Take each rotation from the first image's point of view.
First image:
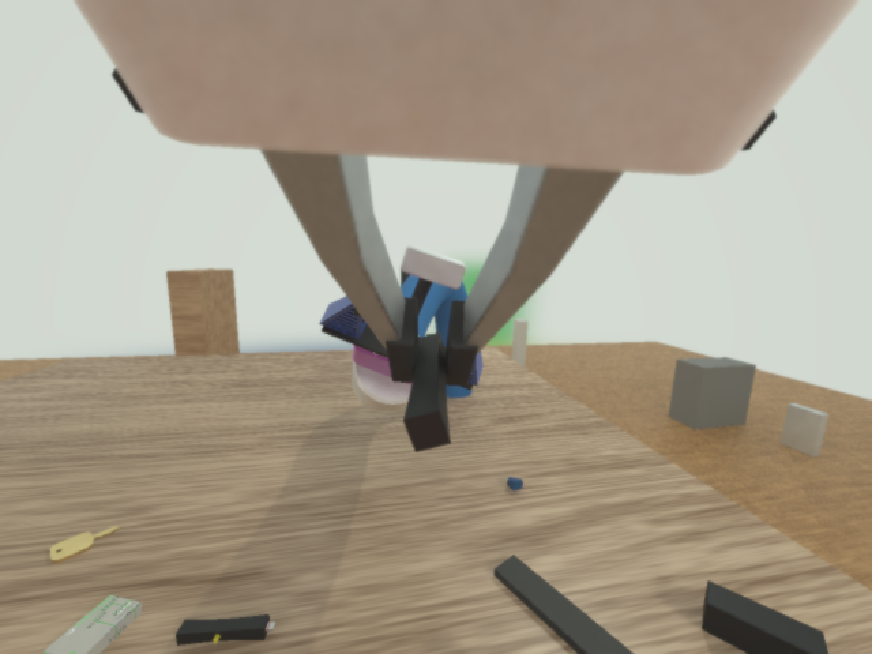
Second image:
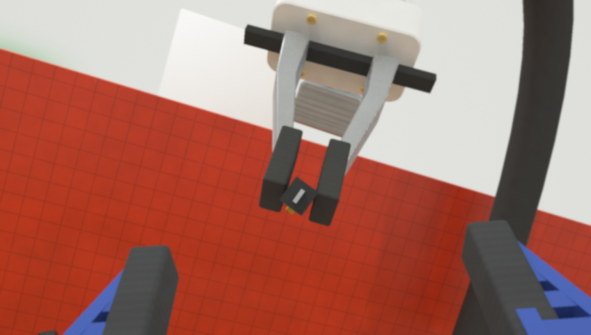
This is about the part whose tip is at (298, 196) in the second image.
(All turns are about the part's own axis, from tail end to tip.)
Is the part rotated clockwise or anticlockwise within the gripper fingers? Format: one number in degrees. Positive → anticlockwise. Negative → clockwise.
20

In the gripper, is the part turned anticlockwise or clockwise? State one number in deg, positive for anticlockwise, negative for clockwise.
20
